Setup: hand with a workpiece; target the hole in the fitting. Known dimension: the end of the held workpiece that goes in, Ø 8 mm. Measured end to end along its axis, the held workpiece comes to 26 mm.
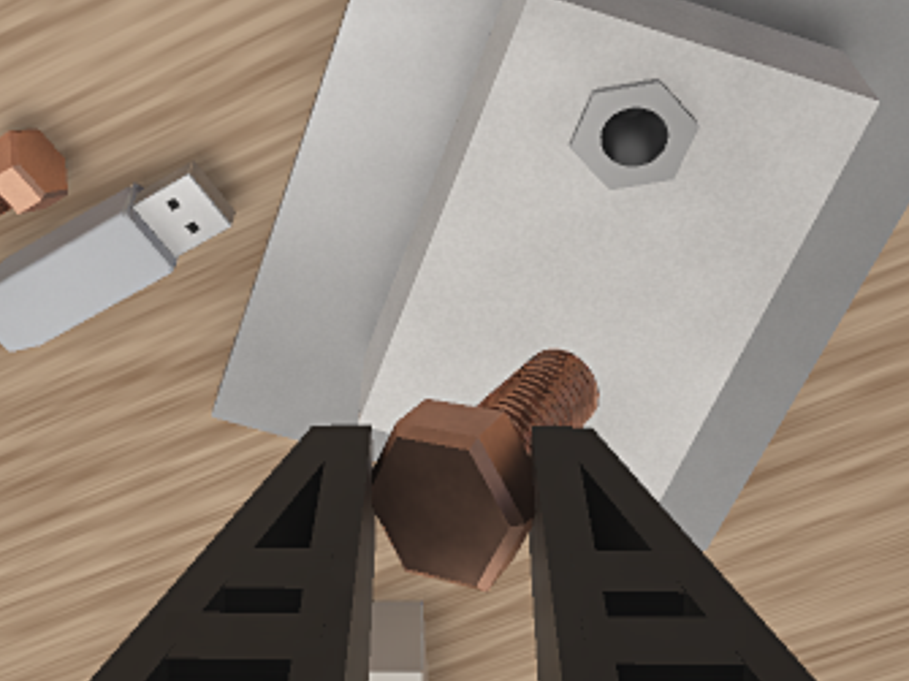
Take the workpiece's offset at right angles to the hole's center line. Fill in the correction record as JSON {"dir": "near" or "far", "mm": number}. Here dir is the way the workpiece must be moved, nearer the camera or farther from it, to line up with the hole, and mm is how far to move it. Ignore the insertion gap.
{"dir": "far", "mm": 7}
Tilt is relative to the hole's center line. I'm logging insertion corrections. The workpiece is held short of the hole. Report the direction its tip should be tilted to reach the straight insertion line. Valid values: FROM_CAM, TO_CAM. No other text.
TO_CAM
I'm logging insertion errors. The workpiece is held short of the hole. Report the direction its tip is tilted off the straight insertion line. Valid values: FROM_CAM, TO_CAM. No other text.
FROM_CAM
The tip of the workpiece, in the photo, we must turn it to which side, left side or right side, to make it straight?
left
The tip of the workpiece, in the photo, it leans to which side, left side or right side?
right
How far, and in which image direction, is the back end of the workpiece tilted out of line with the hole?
23° to the left
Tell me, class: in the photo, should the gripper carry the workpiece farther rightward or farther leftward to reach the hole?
It should carry it farther rightward.
